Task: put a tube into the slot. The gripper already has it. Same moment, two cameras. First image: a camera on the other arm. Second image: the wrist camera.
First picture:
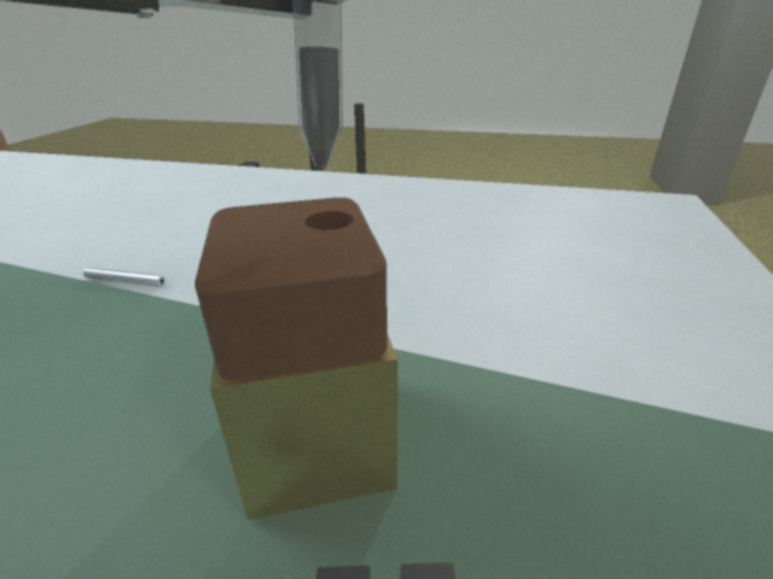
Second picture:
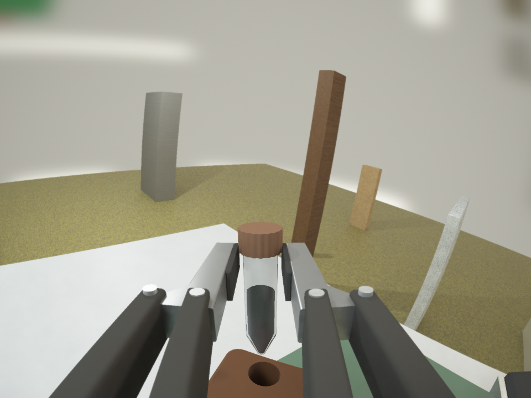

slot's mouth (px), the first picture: x=329, y=220
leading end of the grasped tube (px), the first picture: x=322, y=168
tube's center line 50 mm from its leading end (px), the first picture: x=317, y=19
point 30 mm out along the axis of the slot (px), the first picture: x=323, y=143
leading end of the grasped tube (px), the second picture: x=261, y=352
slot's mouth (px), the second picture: x=264, y=373
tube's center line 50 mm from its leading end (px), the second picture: x=260, y=275
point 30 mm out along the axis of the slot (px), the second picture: x=271, y=341
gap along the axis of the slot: 19.7 mm
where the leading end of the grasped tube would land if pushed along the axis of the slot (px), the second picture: x=257, y=372
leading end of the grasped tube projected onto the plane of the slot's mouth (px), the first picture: x=326, y=216

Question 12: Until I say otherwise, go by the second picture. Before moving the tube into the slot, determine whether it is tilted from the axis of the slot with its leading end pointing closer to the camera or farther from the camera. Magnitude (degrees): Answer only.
closer, 6°

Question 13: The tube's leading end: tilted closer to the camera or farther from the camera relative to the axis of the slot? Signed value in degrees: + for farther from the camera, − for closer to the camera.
-6

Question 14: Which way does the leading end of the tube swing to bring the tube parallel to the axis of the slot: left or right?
left

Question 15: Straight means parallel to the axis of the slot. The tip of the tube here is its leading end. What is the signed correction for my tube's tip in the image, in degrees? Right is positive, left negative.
-9°
